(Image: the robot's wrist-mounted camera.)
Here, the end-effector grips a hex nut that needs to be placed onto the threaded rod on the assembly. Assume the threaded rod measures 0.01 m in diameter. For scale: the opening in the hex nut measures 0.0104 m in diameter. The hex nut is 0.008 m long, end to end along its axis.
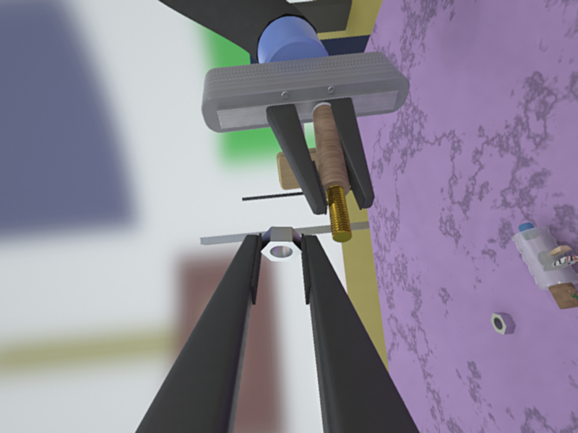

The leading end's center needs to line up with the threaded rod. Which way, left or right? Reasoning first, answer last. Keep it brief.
Leading end at (281, 236), threaded rod at (342, 237)
Gap along the axis ≈ 2.2 mm
Pushed straight on, it lands at (281, 232)
Its miss has a component of 60.0 px left
Scale that way ≈ 2.1 px/mm
Offset = 60.0 / 2.1 = 28.6 mm
So: Right
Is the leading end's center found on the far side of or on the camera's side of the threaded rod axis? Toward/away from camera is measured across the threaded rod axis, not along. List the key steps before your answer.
Leading end at (281, 236), threaded rod at (342, 237)
Gap along the axis ≈ 2.2 mm
Pushed straight on, it lands at (281, 232)
Its miss has a component of 8.6 px towards the camera
Scale that way ≈ 1.22 px/mm
Offset = 8.6 / 1.22 = 7.0 mm
So: Camera's side
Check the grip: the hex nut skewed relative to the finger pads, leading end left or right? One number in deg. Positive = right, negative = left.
0
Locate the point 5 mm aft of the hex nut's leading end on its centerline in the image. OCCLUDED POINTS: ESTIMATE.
(281, 245)
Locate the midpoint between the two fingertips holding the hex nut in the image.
(281, 241)
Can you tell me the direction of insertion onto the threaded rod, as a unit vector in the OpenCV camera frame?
[0.00, -0.77, 0.64]
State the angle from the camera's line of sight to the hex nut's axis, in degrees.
55°
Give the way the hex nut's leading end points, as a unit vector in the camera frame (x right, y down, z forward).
[0.00, -0.77, 0.64]
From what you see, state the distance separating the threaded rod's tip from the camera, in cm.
13.8 cm
